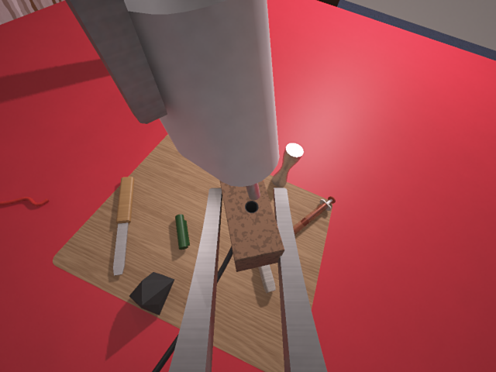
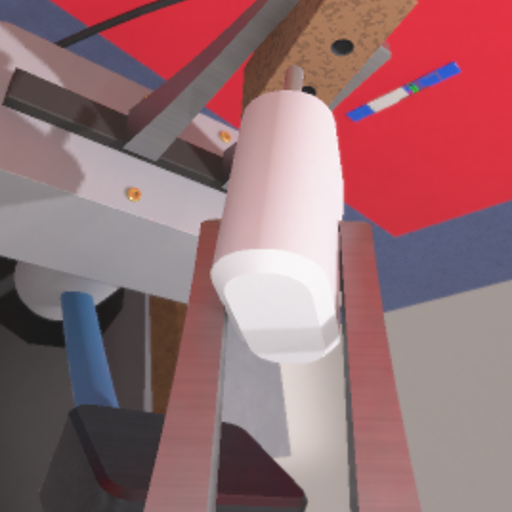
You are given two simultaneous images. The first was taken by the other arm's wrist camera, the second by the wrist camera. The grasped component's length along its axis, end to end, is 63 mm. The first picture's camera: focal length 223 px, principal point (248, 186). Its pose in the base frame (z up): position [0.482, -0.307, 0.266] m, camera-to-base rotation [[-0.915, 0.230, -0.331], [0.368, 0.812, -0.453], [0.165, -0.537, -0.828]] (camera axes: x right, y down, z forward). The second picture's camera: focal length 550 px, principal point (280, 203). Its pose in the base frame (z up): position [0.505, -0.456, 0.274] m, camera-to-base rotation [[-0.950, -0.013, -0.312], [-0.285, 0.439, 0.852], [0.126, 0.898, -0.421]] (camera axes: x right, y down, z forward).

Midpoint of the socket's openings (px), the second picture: (323, 71)
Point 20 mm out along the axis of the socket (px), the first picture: (247, 159)
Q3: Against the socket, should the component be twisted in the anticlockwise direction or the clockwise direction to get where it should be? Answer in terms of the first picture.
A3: clockwise
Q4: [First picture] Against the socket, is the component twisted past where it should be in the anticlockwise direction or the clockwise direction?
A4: anticlockwise
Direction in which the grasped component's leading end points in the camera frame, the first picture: [0.17, 0.60, 0.79]
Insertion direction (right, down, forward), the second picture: [0.01, -0.87, 0.49]
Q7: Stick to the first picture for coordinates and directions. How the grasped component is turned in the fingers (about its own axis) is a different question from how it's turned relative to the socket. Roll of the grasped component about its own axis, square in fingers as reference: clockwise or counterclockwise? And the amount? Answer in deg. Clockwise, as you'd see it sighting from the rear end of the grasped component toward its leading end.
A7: Counterclockwise, 10.0°
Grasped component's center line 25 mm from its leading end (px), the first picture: (219, 135)
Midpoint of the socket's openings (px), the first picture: (246, 187)
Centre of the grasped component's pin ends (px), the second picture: (300, 102)
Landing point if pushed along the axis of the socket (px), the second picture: (300, 73)
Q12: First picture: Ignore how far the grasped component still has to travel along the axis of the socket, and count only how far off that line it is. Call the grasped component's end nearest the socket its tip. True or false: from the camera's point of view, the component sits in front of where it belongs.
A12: True
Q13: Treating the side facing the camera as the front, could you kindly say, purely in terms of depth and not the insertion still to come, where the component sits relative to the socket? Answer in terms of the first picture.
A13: In front of it
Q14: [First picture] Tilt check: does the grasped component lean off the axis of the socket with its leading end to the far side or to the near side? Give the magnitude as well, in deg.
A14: Near side, 6.3°
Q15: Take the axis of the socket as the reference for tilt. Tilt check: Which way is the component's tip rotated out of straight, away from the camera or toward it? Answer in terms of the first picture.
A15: The tip is rotated 6.3° toward the camera.
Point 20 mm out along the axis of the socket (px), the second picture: (325, 133)
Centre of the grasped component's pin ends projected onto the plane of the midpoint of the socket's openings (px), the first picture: (237, 196)
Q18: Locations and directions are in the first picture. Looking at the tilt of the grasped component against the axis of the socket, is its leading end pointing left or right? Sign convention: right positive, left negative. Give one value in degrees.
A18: 9.9
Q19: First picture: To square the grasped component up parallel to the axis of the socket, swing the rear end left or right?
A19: Right
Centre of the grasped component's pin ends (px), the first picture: (236, 184)
